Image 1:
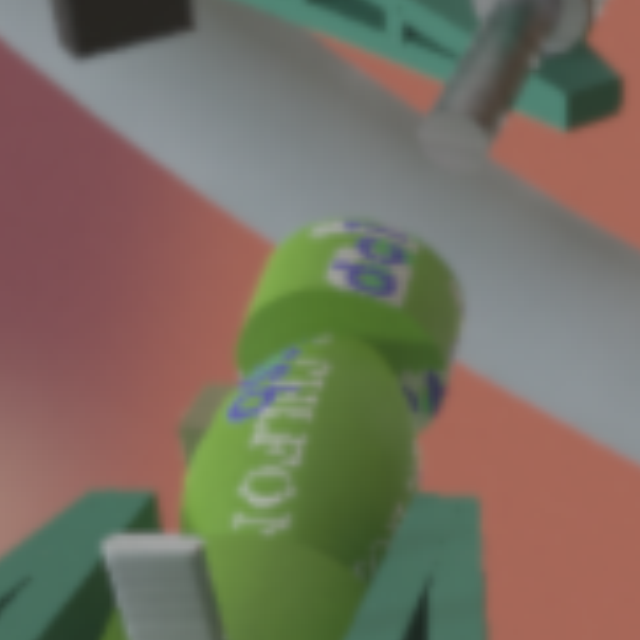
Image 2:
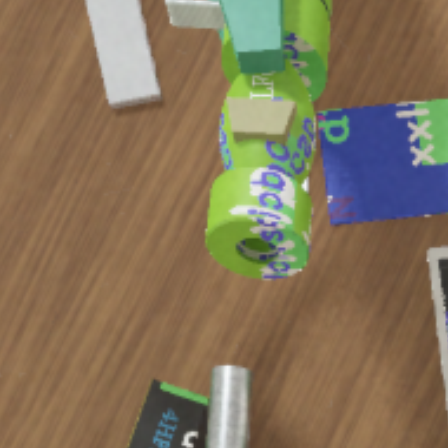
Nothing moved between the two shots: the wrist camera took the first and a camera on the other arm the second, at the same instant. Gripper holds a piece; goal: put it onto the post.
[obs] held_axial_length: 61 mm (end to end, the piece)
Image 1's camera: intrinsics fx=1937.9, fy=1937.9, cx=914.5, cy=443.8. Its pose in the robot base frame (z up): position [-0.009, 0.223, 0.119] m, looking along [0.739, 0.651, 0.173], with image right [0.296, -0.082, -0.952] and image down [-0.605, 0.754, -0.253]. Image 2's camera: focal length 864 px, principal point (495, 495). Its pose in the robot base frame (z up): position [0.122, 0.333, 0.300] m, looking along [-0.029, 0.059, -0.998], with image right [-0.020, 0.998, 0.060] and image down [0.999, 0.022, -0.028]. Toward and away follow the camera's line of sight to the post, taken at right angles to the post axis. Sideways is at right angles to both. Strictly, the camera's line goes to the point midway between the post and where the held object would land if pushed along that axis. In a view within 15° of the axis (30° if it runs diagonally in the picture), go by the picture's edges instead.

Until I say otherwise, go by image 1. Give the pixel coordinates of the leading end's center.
(365, 299)

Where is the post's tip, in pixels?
(453, 142)

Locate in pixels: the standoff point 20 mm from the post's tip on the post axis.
(366, 294)

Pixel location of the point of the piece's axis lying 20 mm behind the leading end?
(305, 488)

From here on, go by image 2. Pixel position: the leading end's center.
(257, 251)

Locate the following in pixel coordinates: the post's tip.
(232, 372)

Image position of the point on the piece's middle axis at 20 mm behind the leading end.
(268, 135)

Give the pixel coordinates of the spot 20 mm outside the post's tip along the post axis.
(241, 236)

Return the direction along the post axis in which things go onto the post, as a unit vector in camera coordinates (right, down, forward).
[0.00, 0.98, -0.21]

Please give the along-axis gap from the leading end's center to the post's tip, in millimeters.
17.1

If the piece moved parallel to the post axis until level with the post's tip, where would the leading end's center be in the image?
(250, 369)

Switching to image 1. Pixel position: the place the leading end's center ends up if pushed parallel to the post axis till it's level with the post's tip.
(439, 169)

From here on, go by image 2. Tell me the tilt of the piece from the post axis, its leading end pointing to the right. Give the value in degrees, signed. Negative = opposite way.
-1

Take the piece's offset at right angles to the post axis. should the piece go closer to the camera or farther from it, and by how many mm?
farther from the camera, 1.9 mm

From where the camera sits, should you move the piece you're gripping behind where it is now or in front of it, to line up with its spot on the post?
Behind

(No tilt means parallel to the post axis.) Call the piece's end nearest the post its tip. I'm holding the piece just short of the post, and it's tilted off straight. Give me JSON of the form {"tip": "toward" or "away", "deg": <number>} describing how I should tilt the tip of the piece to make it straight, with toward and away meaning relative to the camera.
{"tip": "away", "deg": 8}

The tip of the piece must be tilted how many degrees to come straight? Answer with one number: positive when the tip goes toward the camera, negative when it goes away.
-8°
